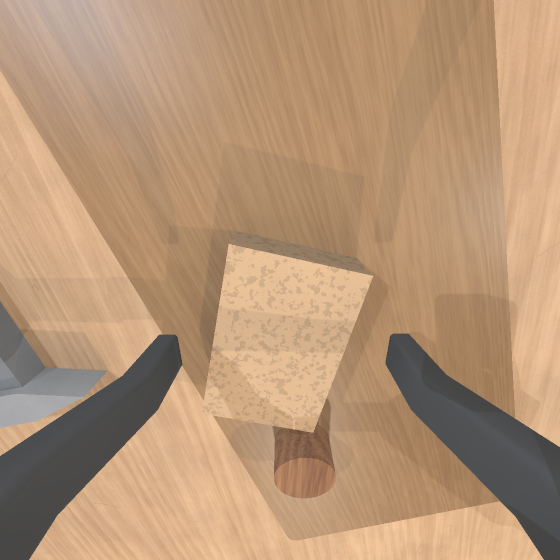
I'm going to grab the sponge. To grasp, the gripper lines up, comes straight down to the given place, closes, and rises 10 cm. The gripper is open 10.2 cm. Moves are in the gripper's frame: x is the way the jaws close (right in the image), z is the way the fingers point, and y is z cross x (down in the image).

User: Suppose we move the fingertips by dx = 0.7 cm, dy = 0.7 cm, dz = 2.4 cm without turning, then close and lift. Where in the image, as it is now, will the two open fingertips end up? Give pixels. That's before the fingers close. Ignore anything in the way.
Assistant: (208, 335) and (382, 334)

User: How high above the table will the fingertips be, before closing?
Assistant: 1.4 cm

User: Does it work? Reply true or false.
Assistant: true
